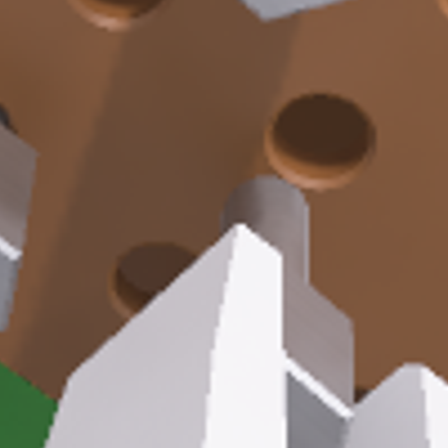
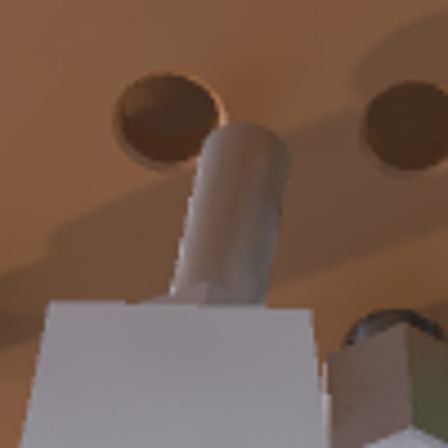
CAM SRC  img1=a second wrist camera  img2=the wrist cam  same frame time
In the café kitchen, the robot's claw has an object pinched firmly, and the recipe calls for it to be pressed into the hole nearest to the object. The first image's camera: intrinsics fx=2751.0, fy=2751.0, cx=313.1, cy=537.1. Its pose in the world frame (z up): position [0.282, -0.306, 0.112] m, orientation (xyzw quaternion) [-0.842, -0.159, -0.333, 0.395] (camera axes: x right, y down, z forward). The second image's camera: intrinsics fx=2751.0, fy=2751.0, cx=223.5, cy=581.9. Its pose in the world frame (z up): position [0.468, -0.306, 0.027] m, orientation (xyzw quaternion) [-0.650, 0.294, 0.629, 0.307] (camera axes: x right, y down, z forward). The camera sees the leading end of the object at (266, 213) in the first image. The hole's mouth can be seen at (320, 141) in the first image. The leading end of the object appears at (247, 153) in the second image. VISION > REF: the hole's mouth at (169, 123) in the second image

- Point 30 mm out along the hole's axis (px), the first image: (319, 367)
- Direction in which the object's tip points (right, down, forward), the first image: [0.00, -0.50, 0.86]
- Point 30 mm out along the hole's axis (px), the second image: (160, 346)
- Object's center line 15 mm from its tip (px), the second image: (221, 279)
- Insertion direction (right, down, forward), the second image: [0.00, -0.64, 0.77]
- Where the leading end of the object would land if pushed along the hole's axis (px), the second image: (247, 127)
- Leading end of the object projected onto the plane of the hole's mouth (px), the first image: (267, 187)
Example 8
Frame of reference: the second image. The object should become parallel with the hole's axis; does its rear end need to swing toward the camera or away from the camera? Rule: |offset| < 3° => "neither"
Toward
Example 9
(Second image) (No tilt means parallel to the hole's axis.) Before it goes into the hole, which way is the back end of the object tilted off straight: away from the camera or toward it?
The back end is tilted 6.4° away from the camera.
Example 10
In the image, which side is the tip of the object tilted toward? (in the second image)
Right
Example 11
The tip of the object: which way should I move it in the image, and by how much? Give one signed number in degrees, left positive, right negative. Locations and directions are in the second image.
6.9°
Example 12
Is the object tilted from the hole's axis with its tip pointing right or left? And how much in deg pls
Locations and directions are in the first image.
Right, 0.2°
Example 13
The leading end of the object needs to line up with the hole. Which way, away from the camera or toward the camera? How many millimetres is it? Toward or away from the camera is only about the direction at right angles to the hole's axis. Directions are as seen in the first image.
Toward, 4.3 mm
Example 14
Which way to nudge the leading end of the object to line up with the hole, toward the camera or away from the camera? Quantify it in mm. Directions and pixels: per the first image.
Toward, 4.3 mm
